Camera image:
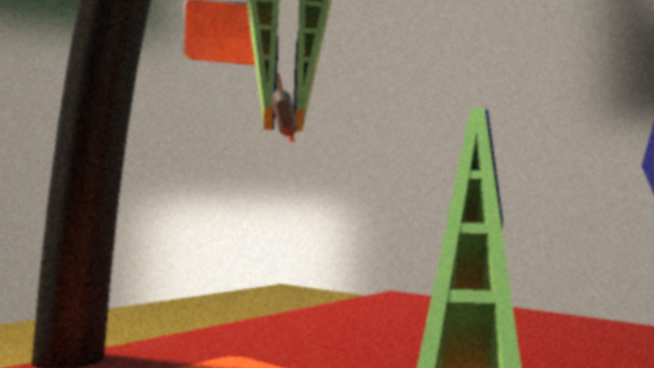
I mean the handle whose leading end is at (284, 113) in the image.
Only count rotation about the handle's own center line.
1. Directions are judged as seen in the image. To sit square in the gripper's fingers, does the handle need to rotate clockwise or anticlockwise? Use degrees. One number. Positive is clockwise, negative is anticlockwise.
16
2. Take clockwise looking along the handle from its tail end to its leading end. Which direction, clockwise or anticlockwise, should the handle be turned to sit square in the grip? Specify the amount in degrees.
anticlockwise, 16°
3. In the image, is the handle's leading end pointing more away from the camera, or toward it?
toward
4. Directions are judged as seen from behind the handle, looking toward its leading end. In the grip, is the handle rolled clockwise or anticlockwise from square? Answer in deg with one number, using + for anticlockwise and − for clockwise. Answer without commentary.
-16
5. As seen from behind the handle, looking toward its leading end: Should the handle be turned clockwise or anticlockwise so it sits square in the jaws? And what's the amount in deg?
anticlockwise, 16°
